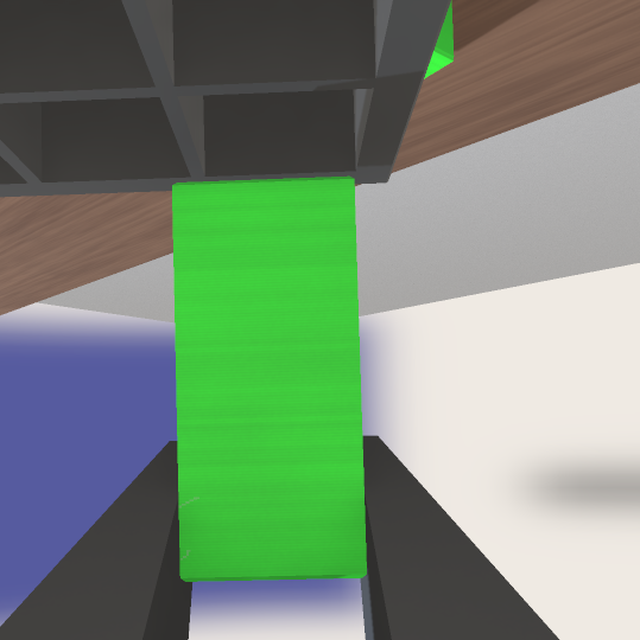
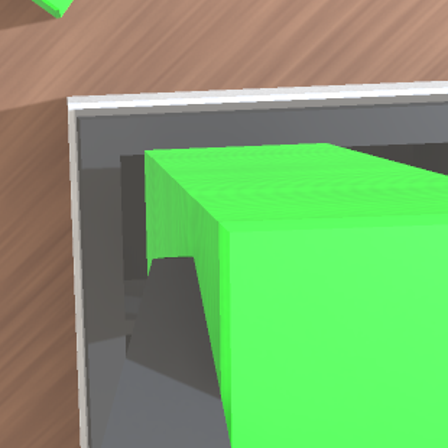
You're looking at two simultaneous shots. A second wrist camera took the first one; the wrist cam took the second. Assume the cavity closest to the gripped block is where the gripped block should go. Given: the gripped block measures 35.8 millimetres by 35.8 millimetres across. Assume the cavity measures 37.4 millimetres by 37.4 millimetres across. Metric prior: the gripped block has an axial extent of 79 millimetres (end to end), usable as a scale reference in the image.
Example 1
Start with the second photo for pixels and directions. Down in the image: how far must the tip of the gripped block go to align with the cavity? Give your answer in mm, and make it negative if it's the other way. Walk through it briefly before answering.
Tip at (234, 234), cavity at (207, 235)
Gap along the axis ≈ 14.7 mm
Pushed straight in, it lands at (220, 220)
Its miss has a component of 15.2 px up in the image
Scale that way ≈ 4.44 px/mm
Offset = 15.2 / 4.44 = 3.4 mm
Answer: 3.4
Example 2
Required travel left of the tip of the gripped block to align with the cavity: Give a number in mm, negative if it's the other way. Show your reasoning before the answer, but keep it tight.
Tip at (234, 234), cavity at (207, 235)
Gap along the axis ≈ 14.7 mm
Pushed straight in, it lands at (220, 220)
Its miss has a component of 13.0 px right
Scale that way ≈ 4.54 px/mm
Offset = 13.0 / 4.54 = 2.9 mm
Answer: 2.9
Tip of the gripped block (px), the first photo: (266, 210)
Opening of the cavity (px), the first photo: (278, 138)
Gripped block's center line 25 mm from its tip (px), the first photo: (269, 321)
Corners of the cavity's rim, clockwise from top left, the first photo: (177, 96), (373, 88), (355, 171), (205, 176)
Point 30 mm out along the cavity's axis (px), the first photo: (281, 273)
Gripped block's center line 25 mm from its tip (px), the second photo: (265, 263)
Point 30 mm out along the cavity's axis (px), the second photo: (236, 269)
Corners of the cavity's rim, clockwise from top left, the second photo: (120, 155), (292, 148), (292, 314), (124, 320)
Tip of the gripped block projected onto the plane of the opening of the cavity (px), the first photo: (265, 145)
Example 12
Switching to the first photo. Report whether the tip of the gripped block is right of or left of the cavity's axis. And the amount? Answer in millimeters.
2.9 mm left
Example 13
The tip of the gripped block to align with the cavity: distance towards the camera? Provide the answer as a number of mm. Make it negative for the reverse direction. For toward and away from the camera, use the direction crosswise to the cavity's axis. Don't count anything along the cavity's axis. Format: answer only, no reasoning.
3.4
